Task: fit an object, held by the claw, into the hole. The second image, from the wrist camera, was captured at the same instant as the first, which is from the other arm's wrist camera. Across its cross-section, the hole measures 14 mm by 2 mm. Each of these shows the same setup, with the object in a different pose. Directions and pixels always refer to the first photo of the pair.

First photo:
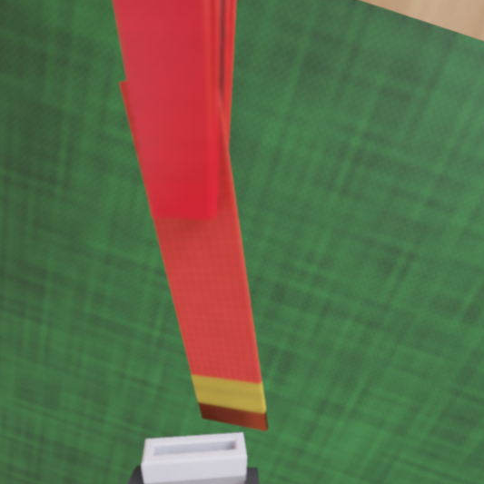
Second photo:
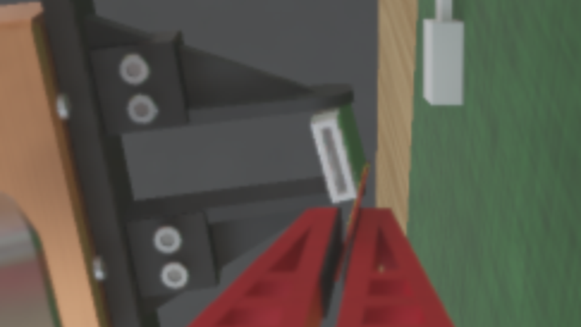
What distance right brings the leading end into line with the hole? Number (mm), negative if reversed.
-7
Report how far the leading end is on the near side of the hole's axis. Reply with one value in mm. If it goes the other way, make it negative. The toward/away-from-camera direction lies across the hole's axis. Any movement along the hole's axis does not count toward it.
-4
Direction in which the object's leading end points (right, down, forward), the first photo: [0.15, 0.89, 0.42]

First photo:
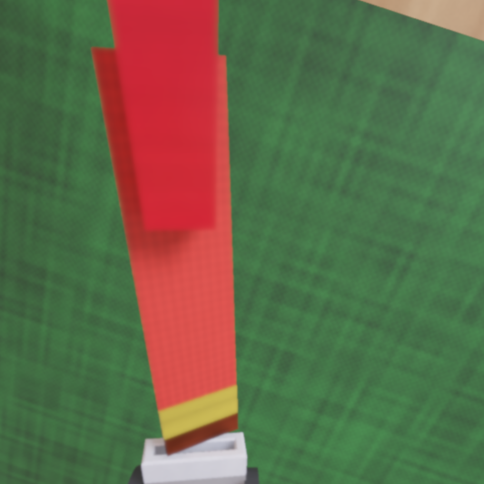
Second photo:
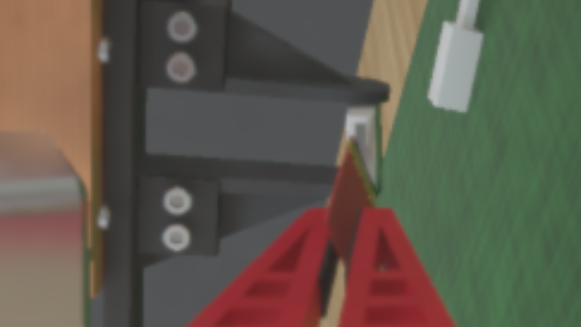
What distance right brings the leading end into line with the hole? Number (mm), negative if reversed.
-1
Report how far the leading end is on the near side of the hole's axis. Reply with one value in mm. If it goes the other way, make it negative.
0
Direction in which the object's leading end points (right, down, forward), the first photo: [0.02, 0.87, 0.48]

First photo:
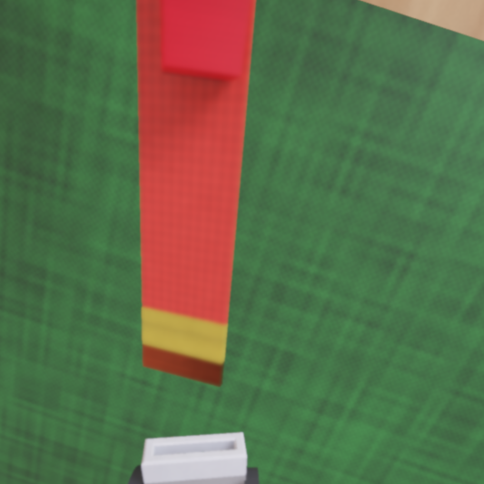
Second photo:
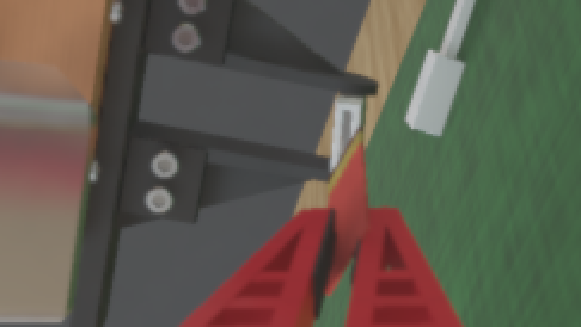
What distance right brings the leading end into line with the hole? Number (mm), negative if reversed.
1
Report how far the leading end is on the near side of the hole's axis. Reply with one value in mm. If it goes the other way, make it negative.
-1
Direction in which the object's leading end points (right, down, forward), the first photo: [-0.09, 0.92, 0.39]

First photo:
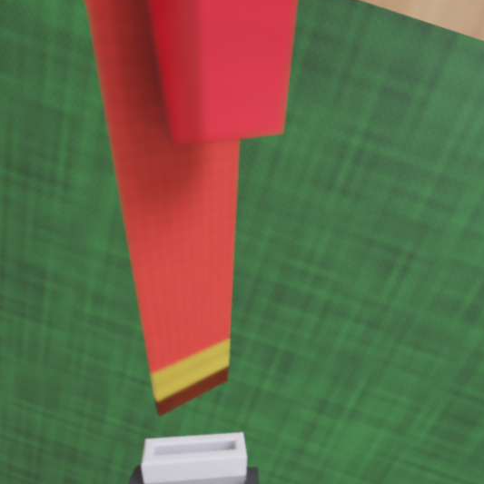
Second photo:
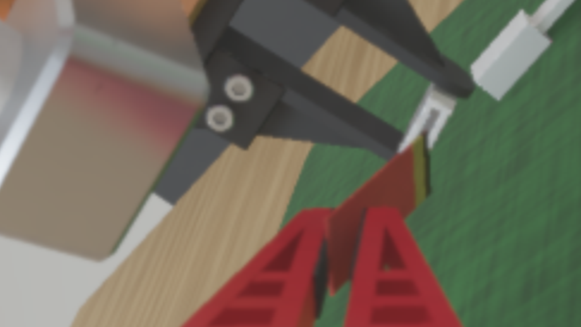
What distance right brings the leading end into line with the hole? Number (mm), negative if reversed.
0
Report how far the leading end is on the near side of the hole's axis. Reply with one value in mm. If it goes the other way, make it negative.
-3
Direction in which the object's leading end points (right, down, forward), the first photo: [-0.05, 0.76, 0.64]
